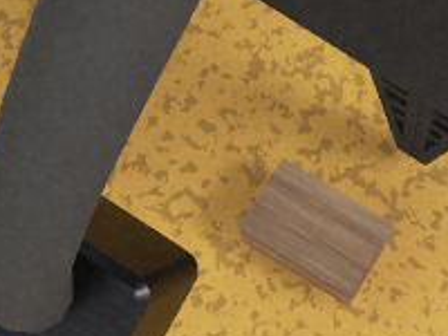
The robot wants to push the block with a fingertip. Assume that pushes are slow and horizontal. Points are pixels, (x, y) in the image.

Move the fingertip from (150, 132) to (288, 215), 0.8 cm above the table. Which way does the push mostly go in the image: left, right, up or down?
right

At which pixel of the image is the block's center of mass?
(316, 233)

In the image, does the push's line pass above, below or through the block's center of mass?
Through it

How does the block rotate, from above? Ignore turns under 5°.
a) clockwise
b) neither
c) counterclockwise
b
